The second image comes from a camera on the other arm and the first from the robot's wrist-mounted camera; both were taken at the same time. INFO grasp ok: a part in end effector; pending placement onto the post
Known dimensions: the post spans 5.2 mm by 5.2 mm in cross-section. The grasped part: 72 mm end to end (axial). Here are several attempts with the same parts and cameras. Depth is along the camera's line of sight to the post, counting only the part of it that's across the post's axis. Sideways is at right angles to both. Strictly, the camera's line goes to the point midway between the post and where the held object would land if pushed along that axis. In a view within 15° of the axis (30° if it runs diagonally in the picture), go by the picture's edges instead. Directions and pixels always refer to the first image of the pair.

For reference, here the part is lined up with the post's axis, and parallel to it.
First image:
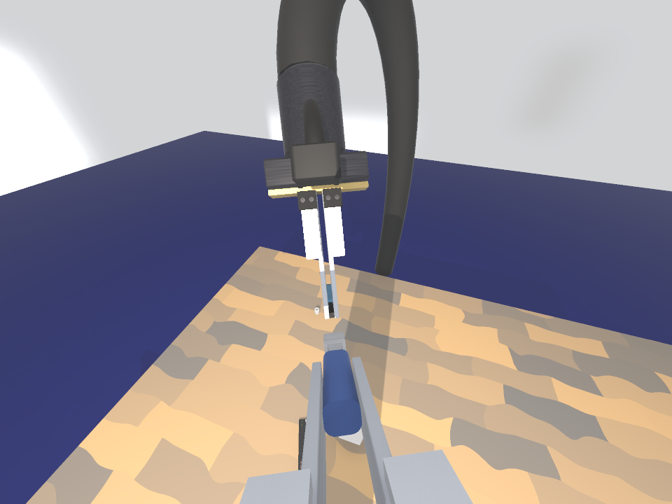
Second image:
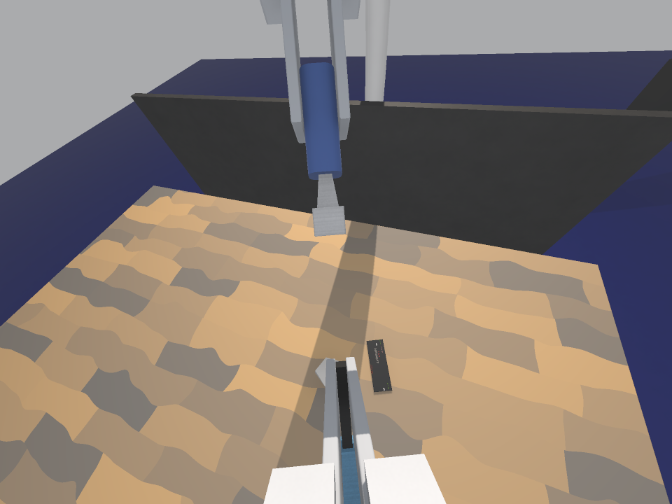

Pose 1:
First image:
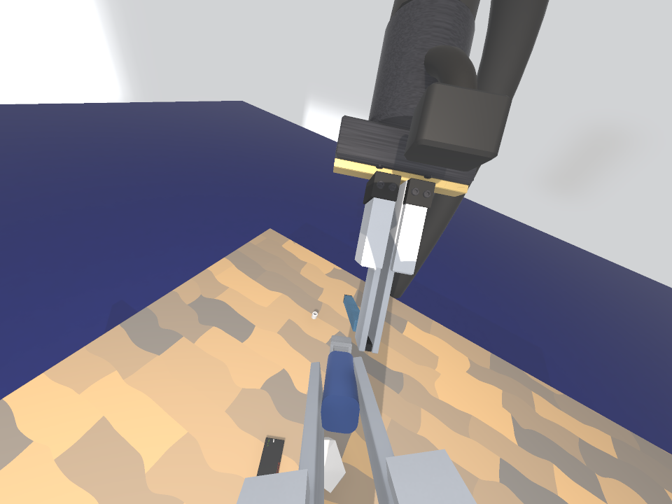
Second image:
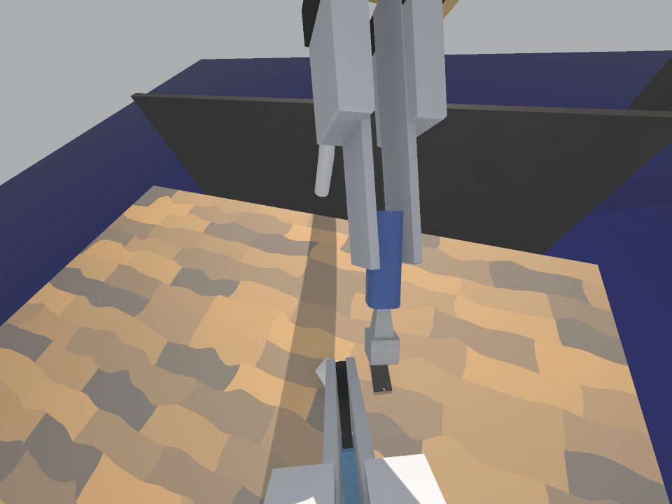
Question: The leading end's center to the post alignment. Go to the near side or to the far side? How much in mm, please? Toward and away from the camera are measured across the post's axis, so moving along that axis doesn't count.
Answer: Far side, 7.7 mm

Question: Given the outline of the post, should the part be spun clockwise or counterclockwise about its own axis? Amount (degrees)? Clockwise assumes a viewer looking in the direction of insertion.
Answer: Clockwise, 4°

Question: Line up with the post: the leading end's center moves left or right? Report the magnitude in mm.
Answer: Right, 18.9 mm

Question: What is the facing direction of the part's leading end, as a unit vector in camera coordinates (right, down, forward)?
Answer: [0.02, 0.03, 1.00]

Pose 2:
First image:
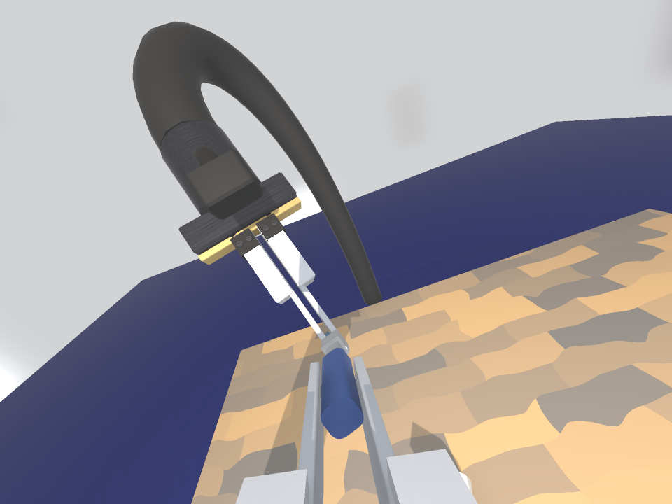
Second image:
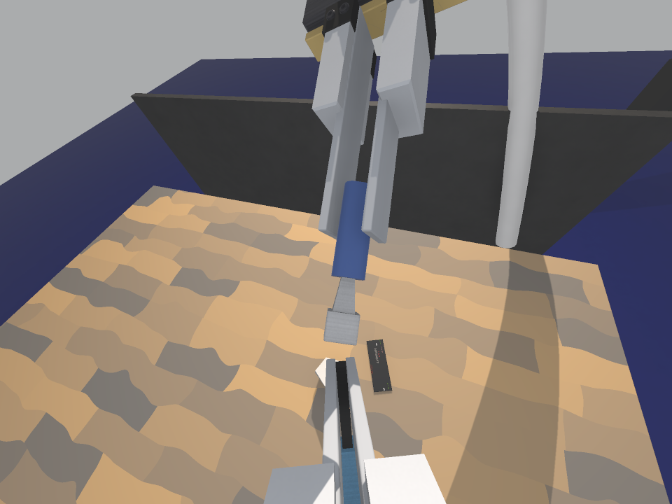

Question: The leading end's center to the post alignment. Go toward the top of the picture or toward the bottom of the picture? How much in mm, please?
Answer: Down, 7.6 mm

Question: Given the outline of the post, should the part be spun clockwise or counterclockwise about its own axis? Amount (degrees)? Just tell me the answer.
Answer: 0°

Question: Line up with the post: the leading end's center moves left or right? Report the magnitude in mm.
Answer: Right, 6.0 mm

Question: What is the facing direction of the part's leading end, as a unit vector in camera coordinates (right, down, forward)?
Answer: [-0.05, -0.03, 1.00]

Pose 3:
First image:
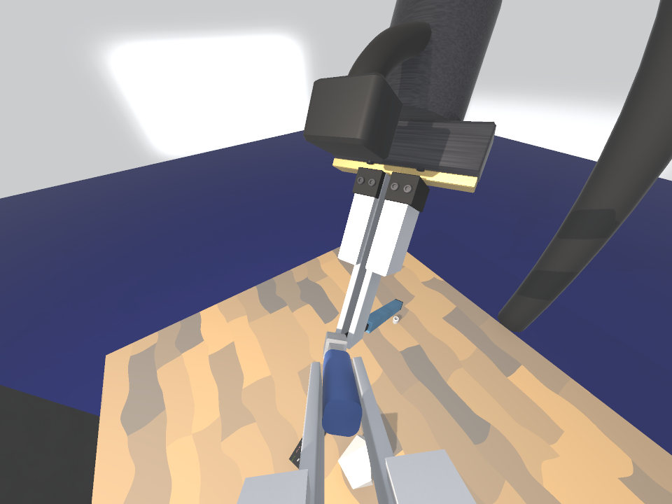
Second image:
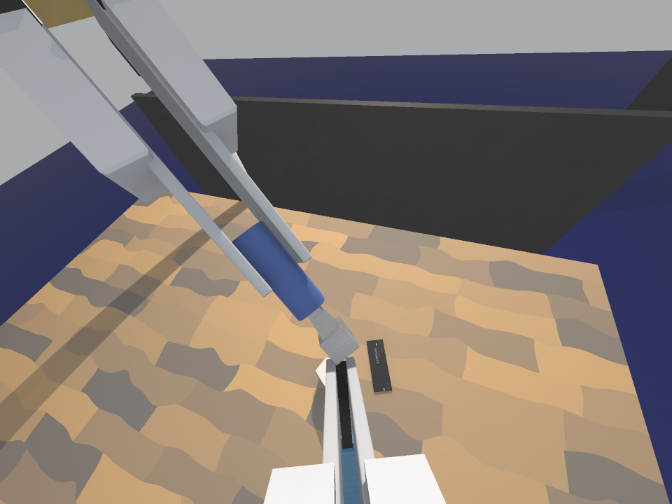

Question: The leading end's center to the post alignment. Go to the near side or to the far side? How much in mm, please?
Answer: Near side, 1.6 mm

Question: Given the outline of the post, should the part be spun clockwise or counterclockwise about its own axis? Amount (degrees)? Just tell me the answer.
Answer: Clockwise, 7°

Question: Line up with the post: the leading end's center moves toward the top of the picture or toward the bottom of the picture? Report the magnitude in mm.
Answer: Down, 2.3 mm

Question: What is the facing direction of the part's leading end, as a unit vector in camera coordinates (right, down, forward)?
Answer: [-0.05, -0.03, 1.00]

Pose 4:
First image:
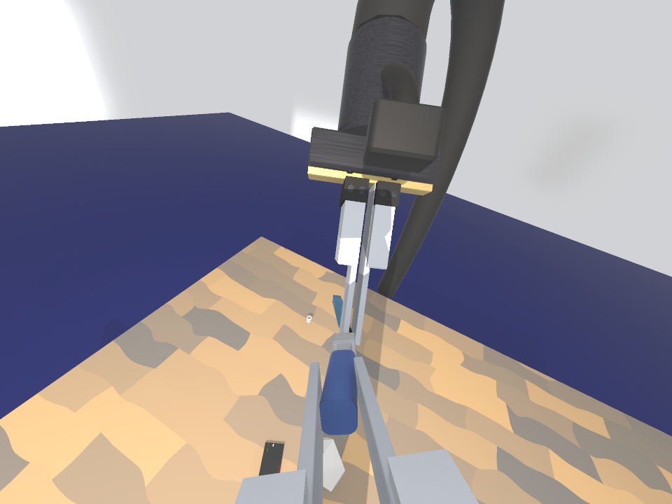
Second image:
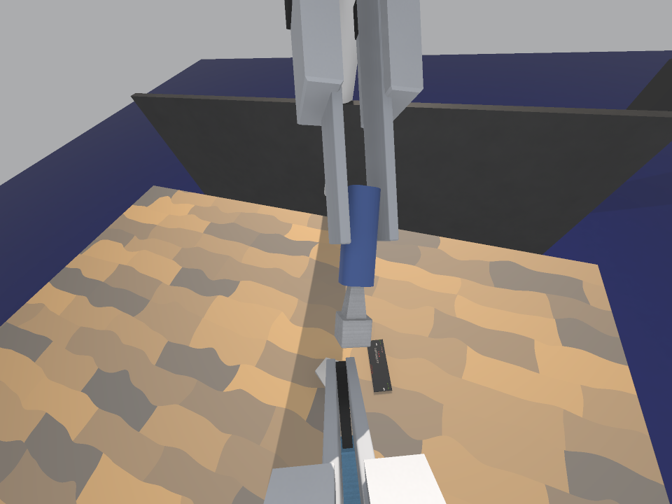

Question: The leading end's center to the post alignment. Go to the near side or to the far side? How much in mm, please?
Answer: Far side, 5.2 mm

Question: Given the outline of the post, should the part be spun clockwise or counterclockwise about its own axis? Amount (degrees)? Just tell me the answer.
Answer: Clockwise, 13°

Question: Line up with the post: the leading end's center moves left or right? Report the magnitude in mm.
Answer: Right, 4.3 mm

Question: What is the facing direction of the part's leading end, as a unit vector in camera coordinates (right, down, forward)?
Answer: [0.08, -0.02, 1.00]

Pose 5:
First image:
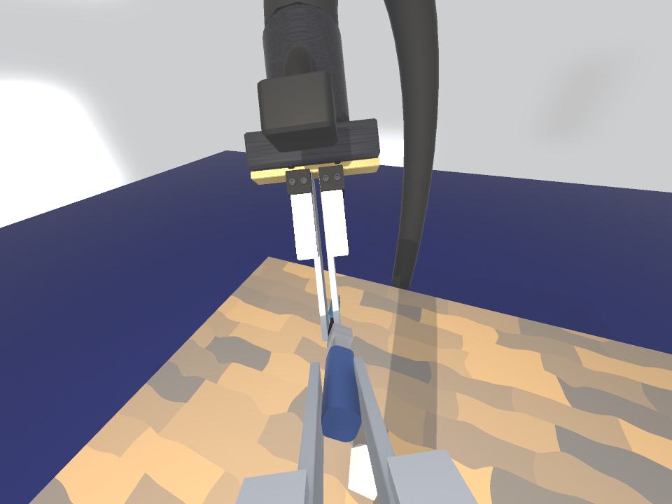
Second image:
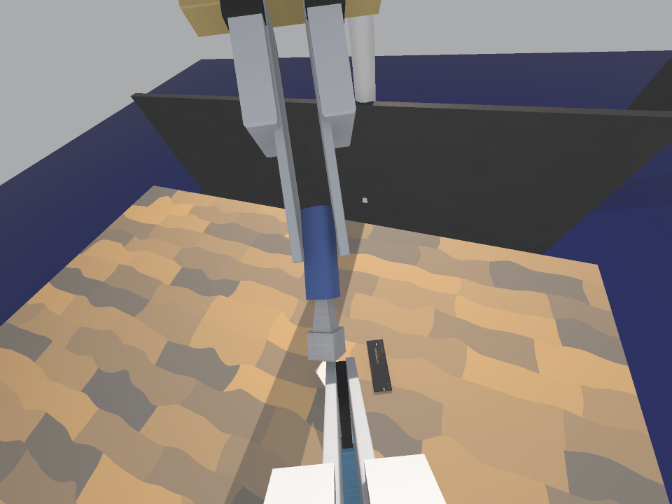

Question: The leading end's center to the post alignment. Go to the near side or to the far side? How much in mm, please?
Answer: Far side, 3.3 mm

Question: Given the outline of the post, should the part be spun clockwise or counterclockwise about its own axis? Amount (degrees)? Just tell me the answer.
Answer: Counterclockwise, 25°

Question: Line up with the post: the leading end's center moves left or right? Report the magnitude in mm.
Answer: Left, 5.6 mm

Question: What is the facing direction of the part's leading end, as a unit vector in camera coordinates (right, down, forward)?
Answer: [0.01, -0.15, 0.99]
